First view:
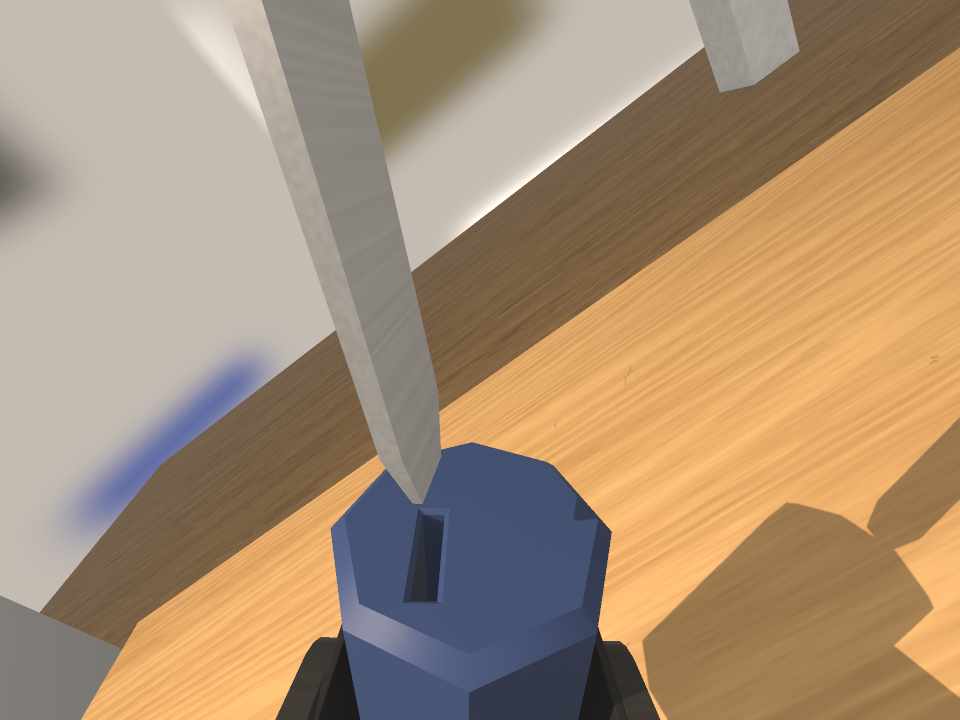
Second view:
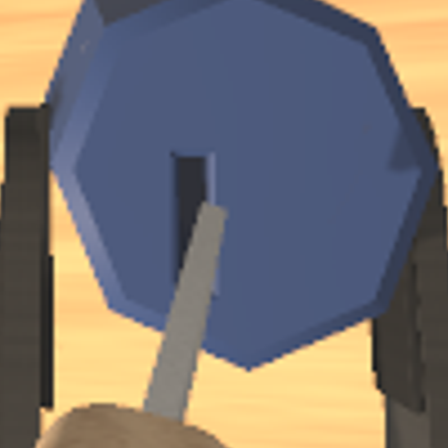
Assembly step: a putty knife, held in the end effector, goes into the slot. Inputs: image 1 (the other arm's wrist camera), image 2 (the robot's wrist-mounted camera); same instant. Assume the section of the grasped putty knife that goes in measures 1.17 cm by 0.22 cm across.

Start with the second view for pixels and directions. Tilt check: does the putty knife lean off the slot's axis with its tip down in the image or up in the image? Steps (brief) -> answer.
Tip at (208, 248)
30 mm back along its center line: (182, 350)
If it were straight, that would be at (245, 331)
The difference has a component of 21.3 px down in the image
At about 13.76 px/mm, that's 21.3 / 13.76 = 1.5 mm
Its rear end leans asin(1.5 / 30) = 3° that way, so its tip points up in the image
So: up
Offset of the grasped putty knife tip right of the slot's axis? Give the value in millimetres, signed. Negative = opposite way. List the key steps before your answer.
Tip at (208, 248), slot at (194, 223)
Gap along the axis ≈ 11.4 mm
Pushed straight in, it lands at (197, 224)
Its miss has a component of 2.7 px right
Scale that way ≈ 10.17 px/mm
Offset = 2.7 / 10.17 = 0.3 mm
So: +0.3
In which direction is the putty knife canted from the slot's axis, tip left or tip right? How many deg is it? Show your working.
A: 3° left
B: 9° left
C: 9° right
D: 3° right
Tip at (208, 248)
30 mm back along its center line: (182, 350)
If it were straight, that would be at (245, 331)
The difference has a component of 63.6 px left
At about 13.07 px/mm, that's 63.6 / 13.07 = 4.9 mm
Its rear end leans asin(4.9 / 30) = 9° that way, so its tip points right
So: C
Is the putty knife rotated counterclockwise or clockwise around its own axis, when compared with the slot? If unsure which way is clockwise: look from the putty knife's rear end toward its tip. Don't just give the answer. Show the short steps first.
Across its tip, its midline runs from (202, 247) to (214, 250)
Matched to the slot, that would run from (202, 248) to (214, 248)
So it's rolled about 12° clockwise
So: clockwise
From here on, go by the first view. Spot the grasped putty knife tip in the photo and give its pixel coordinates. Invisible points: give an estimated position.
(427, 478)
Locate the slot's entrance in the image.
(428, 549)
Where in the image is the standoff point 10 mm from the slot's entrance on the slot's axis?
(425, 487)
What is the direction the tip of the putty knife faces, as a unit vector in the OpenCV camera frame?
[0.15, 0.87, 0.46]
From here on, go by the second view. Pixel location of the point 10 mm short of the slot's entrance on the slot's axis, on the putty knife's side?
(204, 244)
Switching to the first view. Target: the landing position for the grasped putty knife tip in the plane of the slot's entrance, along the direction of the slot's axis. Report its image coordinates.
(431, 550)
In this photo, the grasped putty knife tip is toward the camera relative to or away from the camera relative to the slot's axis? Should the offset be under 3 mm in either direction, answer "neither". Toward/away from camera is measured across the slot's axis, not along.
neither
